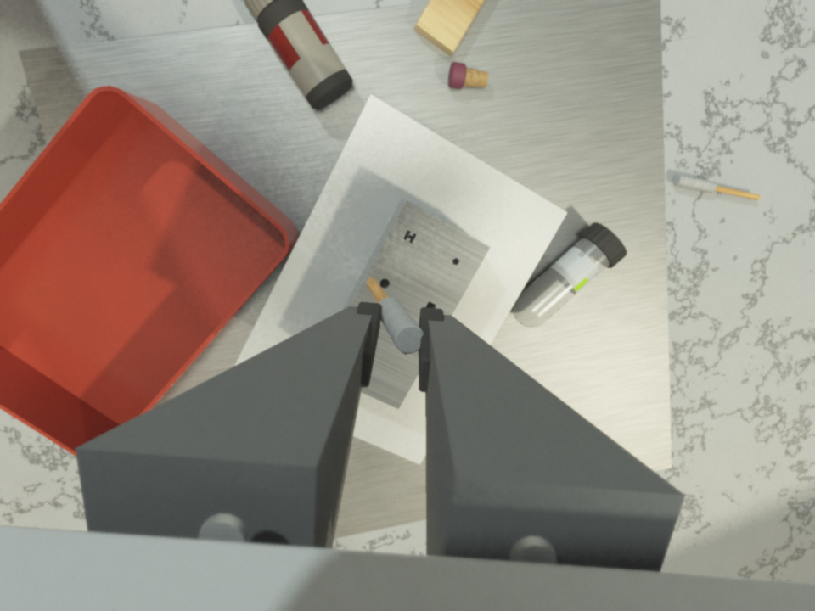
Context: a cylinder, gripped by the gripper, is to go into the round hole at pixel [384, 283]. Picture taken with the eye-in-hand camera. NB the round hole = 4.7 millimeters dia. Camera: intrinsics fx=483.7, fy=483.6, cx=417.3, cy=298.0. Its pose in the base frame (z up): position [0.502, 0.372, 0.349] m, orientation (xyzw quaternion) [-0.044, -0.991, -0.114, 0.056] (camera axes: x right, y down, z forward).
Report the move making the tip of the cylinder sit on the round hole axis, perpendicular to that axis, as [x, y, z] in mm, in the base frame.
[-6.4, 7.3, 0.0]

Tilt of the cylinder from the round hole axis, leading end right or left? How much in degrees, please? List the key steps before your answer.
Leading end at x=371, y=283
50 mm back along its center line: x=395, y=318
If it were straight, that would be at x=376, y=314
The difference has a component of 19.4 px right
At about 3.3 px/mm, that's 19.4 / 3.3 = 5.9 mm
Its tail end leans asin(5.9 / 50) = 7° that way, so its leading end points left
Answer: left, 7 degrees

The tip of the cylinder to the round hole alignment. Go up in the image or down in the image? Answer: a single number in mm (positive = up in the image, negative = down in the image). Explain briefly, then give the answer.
Leading end at x=371, y=283, round hole at x=384, y=283
Gap along the axis ≈ 32.8 mm
Pushed straight in, it lands at x=369, y=269
Its miss has a component of 14.2 px up in the image
Scale that way ≈ 2.1 px/mm
Offset = 14.2 / 2.1 = 6.8 mm
Answer: -6.8

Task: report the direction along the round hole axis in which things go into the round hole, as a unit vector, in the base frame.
[0.00, 0.00, -1.00]

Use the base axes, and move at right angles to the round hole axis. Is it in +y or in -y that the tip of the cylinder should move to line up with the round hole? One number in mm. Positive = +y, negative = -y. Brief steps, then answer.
Move right ≈ 6.9 mm, along [-1.00, 0.07, 0.00]
Move down in the image ≈ 6.8 mm, along [0.07, 1.00, 0.00]
y: 6.9 × 0.07 + 6.8 × 1.0 = 7.3 mm
Answer: +7.3

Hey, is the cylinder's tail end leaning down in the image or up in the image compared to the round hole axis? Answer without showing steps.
down

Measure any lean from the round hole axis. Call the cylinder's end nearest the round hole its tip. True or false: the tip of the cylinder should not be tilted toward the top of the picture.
True

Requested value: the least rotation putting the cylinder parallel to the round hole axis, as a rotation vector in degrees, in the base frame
[2, 7, 0]
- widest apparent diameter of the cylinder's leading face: 11 px
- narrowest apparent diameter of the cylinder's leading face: 10 px
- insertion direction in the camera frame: [-0.12, -0.22, 0.97]
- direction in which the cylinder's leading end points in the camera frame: [-0.24, -0.25, 0.94]
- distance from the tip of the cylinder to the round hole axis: 9.7 mm
